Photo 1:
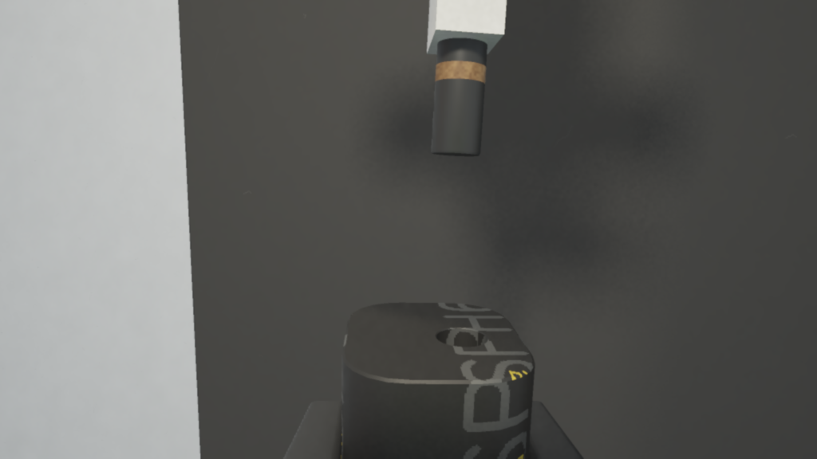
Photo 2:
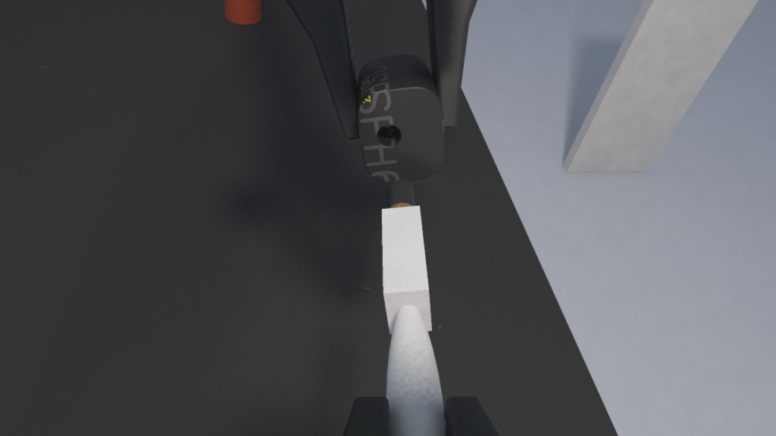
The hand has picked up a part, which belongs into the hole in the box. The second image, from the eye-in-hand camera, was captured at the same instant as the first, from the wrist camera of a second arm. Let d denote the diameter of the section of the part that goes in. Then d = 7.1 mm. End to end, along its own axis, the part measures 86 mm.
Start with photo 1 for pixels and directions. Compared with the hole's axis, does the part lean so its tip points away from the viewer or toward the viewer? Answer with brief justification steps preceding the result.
If it were straight, the part would be seen about 88° from end-on
It's seen about 94° from end-on
Its tail end leans 94 - 88 = 6° away from the viewer, so its tip points toward the viewer
Answer: toward
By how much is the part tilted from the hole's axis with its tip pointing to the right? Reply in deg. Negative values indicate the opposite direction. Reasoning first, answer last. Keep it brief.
Tip at (455, 154)
20 mm back along its center line: (464, 12)
If it were straight, that would be at (461, 7)
The difference has a component of 2.8 px to the right
At about 7.21 px/mm, that's 2.8 / 7.21 = 0.4 mm
Its tail end leans asin(0.4 / 20) = 1° that way, so its tip points to the left
Answer: -1
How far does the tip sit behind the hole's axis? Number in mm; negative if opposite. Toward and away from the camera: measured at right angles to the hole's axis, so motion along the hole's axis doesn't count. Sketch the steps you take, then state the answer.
Photo 1: tip at (455, 154), hole at (461, 336)
Photo 2: tip at (400, 190), hole at (388, 136)
Let g be the gap along the axis, d the offset away from photo 1's camera, and s the offset to the right in photo 1
s ≈ -2.0 mm
In photo 1 it looks 25.7 mm out along the axis: 0.94 g + 0.35 d = 25.7
In photo 2 it looks 14.5 mm out along the axis: 0.42 g + 0.9 d - 0.13 s = 14.5
Solving: g = 26.0 mm, d = 3.7 mm
Answer: 3.7
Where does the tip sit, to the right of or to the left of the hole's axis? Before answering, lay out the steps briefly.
Tip at (455, 154), hole at (461, 336)
Gap along the axis ≈ 26.1 mm
Pushed straight in, it lands at (448, 327)
Its miss has a component of 13.8 px to the left
Scale that way ≈ 6.76 px/mm
Offset = 13.8 / 6.76 = 2.0 mm
Answer: left
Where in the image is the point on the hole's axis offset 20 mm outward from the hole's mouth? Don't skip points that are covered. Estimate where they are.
(468, 200)
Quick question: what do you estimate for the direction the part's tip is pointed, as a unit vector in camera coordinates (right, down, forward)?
[-0.06, 1.00, 0.07]
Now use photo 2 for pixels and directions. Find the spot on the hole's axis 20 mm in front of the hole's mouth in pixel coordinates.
(392, 167)
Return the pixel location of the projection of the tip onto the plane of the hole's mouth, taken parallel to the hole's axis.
(395, 146)
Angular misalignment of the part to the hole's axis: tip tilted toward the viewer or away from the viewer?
toward
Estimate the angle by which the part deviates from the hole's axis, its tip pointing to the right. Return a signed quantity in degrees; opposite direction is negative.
2
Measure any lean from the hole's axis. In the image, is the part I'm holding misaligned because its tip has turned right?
Yes
